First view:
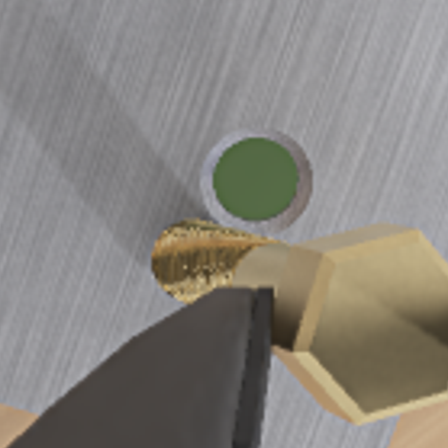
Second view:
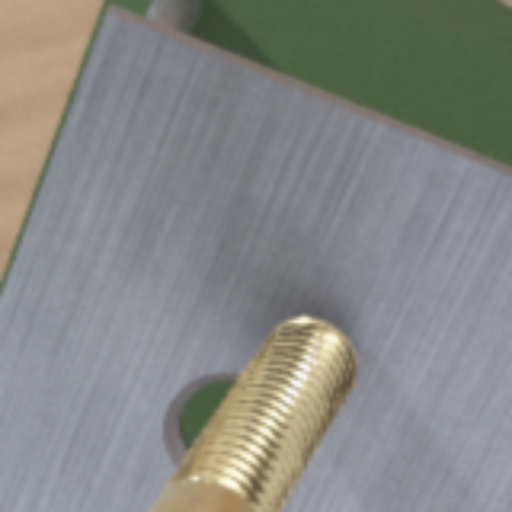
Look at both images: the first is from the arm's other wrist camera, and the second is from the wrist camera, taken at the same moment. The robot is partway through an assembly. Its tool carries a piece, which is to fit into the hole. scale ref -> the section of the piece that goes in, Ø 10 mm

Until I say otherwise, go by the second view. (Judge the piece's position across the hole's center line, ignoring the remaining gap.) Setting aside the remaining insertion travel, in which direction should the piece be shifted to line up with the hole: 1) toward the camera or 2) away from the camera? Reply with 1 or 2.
2
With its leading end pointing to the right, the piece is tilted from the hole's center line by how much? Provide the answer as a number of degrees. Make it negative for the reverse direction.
+13.1
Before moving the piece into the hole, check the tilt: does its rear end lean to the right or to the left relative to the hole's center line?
Left
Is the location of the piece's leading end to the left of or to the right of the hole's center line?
Right
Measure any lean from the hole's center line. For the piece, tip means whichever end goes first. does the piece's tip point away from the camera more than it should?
no
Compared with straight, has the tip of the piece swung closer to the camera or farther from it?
closer
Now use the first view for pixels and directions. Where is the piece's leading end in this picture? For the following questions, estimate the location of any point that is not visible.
[189, 260]
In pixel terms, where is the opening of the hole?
[256, 182]
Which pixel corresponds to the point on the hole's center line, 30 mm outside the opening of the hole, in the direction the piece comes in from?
[278, 232]
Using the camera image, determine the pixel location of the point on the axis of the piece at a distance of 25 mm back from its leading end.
[255, 282]
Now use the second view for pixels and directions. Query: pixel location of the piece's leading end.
[311, 360]
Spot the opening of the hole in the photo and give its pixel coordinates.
[227, 433]
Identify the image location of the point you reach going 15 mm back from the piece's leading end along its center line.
[265, 432]
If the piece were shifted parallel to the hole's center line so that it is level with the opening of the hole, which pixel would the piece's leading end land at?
[312, 355]
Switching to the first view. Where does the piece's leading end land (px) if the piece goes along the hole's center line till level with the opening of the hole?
[189, 257]
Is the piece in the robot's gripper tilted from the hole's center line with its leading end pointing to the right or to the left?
Left
